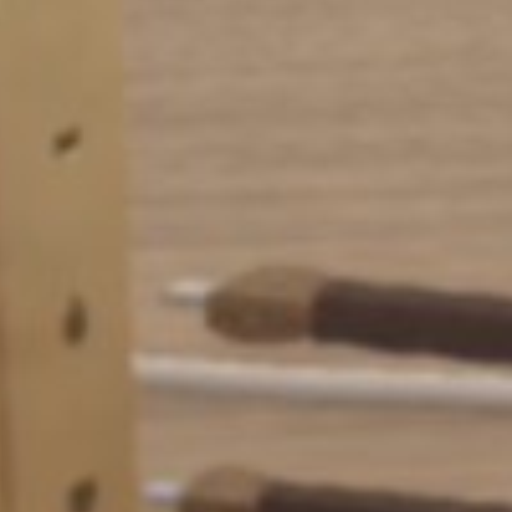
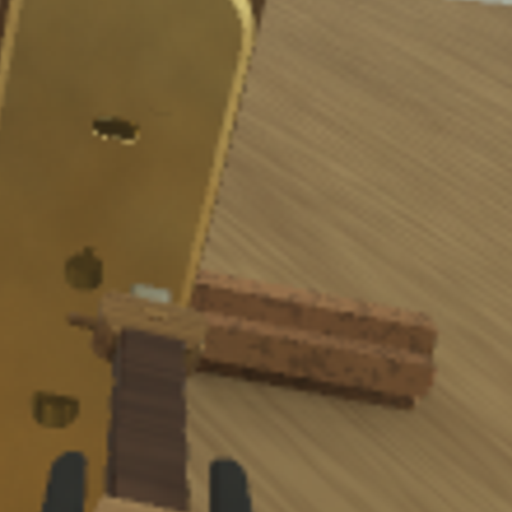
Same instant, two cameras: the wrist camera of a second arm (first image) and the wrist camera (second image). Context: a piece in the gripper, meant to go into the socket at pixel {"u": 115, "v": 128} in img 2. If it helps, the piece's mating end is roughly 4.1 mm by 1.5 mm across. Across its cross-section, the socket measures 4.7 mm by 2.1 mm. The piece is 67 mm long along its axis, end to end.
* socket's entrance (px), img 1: [67, 142]
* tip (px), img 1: [169, 292]
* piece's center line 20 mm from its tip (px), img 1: [378, 316]
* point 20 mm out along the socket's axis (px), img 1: [281, 160]
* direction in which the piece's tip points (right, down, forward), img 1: [-0.86, -0.15, 0.49]
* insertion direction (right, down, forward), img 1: [-0.86, -0.15, 0.49]
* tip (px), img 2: [150, 292]
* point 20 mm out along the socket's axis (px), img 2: [109, 191]
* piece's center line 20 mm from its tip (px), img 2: [148, 378]
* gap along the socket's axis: 5.9 mm
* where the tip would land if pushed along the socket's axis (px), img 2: [150, 271]
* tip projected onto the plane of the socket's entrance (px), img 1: [111, 285]

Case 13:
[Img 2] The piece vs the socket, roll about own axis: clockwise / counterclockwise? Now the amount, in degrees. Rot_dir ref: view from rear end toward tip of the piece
Can't tell exactly from this view: somewhere between 6° clockwise and 22° counterclockwise. I'd look again from closer, or from another side.

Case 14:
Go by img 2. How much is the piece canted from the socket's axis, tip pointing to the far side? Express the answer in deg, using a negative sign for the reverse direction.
0

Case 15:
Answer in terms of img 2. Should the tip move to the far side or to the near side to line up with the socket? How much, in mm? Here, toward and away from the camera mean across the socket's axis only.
near side, 15.7 mm

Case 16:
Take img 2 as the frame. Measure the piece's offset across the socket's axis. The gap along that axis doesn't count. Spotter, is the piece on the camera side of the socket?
No
